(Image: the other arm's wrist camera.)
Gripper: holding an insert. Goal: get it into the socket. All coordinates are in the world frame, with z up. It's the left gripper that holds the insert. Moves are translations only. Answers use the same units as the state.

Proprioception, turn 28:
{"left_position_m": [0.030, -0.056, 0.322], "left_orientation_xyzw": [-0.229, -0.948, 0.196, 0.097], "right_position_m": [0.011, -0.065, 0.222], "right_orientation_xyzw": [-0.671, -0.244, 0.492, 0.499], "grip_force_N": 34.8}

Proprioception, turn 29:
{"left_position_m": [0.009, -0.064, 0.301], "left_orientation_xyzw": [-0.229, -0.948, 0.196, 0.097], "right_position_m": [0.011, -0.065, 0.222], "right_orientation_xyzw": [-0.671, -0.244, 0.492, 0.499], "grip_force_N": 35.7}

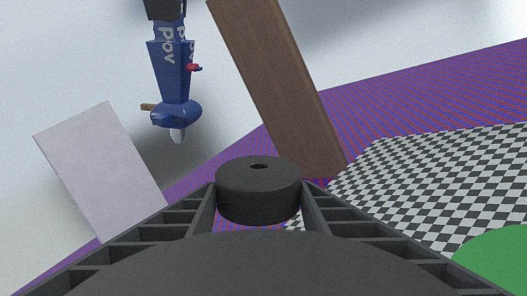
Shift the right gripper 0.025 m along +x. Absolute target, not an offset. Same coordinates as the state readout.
[0.036, -0.065, 0.222]
